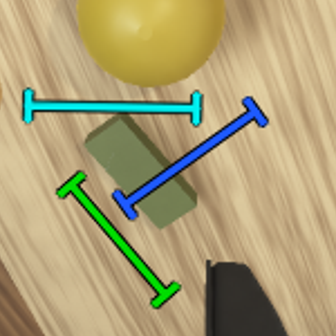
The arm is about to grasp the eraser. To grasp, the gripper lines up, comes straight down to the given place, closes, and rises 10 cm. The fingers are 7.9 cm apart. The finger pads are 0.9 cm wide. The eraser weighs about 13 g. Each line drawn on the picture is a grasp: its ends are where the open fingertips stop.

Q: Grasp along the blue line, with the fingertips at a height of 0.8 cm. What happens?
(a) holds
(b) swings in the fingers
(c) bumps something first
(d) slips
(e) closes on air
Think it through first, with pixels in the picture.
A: Open fingertips: (124, 204) and (255, 111)
Way in: clear.
The fingers overlap it by 0.5 cm from their tips.
Width at the pads: 2.5 cm
Once gripped, the pads press on it about 15° from head-on.
Weight: about 13 g
Center of mass: (142, 170), 0.9 cm horizontally from the middle of where it's gripped
The pads can hold that.
Answer: a
